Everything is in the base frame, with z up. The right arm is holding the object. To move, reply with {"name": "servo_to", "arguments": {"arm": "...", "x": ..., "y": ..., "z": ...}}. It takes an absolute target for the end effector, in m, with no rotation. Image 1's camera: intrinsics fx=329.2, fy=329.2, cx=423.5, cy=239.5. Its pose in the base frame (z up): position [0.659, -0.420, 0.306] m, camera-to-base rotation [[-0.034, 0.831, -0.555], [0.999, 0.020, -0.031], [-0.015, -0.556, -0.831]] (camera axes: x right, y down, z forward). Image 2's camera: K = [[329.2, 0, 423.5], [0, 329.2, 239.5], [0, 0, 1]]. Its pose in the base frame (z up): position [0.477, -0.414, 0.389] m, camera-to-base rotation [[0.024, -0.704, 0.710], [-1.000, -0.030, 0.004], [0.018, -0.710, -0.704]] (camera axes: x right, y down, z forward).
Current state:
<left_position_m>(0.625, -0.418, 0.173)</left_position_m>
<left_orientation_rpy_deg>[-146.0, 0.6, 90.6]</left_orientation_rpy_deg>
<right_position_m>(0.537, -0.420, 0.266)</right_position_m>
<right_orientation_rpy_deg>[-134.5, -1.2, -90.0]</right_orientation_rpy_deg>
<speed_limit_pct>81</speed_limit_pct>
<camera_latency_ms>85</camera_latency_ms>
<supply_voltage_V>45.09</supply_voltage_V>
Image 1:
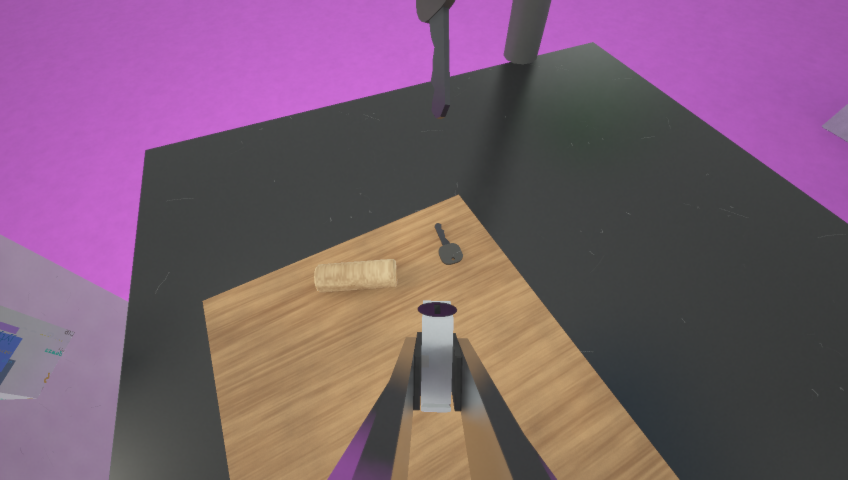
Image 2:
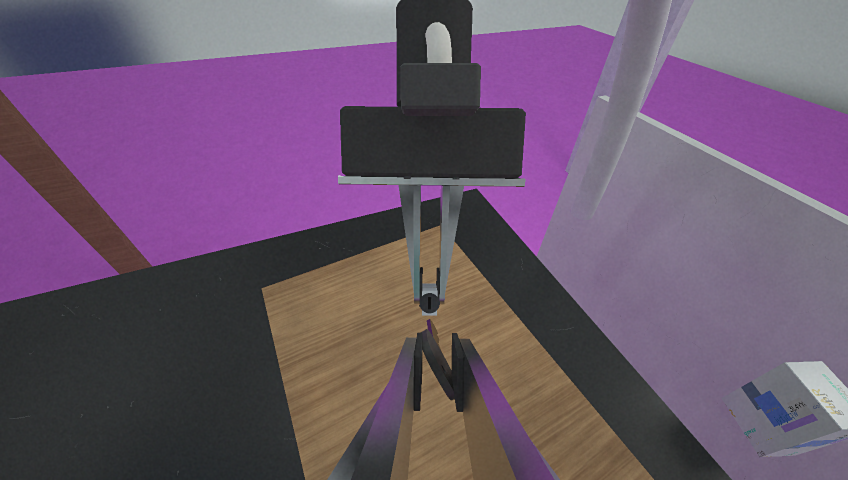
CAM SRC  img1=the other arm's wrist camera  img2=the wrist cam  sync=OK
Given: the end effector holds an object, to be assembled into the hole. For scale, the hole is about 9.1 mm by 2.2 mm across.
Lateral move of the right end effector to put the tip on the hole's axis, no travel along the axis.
{"name": "servo_to", "arguments": {"arm": "right", "x": 0.535, "y": -0.420, "z": 0.264}}

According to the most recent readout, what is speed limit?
81%
